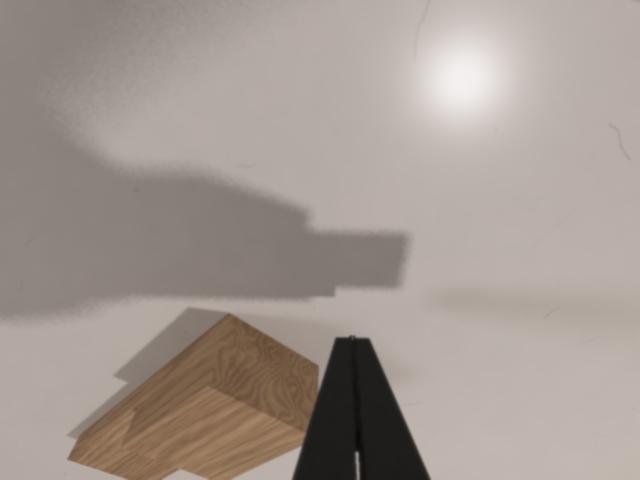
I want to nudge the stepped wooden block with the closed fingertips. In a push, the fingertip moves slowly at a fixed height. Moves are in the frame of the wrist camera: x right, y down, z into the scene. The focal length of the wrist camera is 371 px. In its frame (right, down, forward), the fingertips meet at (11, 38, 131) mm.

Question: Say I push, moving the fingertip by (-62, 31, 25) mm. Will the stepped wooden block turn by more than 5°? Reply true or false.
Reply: true
